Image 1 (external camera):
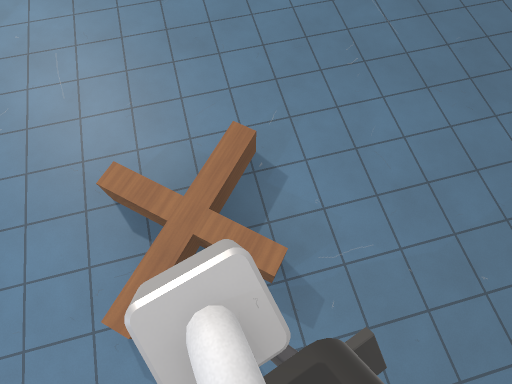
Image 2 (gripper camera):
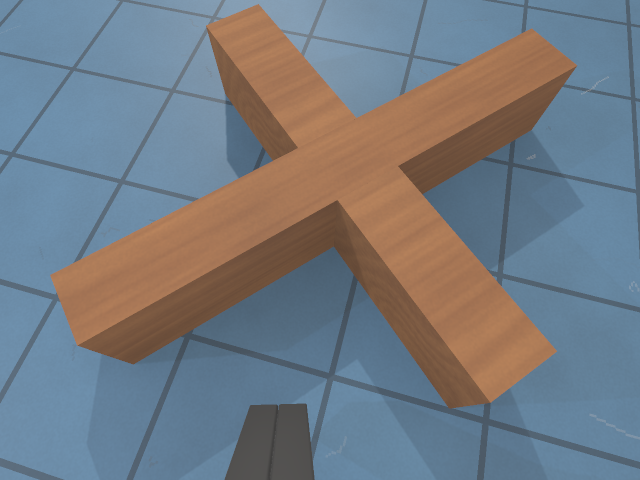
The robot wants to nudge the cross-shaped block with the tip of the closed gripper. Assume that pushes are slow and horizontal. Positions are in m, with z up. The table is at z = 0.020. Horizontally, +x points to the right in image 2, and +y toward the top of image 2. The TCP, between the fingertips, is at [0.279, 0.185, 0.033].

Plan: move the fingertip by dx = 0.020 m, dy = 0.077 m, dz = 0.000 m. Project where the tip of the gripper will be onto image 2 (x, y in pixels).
[350, 164]

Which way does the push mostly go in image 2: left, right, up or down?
up

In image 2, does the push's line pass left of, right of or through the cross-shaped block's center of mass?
Through it

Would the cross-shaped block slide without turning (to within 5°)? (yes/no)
yes

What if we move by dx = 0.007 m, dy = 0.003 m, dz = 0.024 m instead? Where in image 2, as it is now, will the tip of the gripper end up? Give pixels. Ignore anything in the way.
[304, 404]

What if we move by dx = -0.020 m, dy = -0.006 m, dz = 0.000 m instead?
[194, 449]
